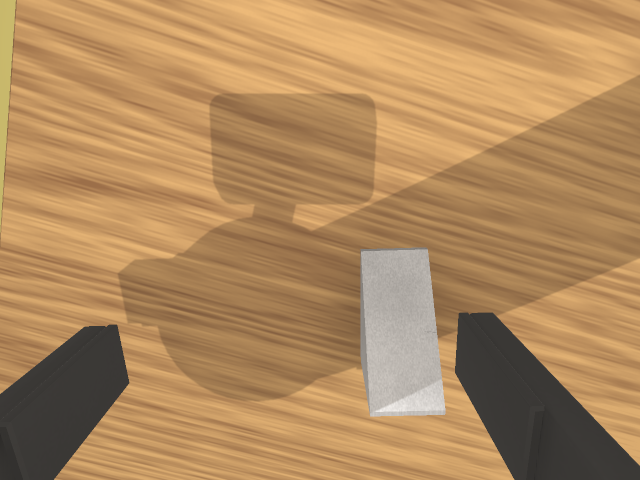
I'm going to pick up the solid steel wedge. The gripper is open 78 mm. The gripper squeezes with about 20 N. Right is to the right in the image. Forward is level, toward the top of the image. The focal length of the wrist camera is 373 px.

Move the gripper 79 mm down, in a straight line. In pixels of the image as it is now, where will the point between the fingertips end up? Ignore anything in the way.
(304, 249)

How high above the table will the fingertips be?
-2 mm

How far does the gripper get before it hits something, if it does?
About 70 mm
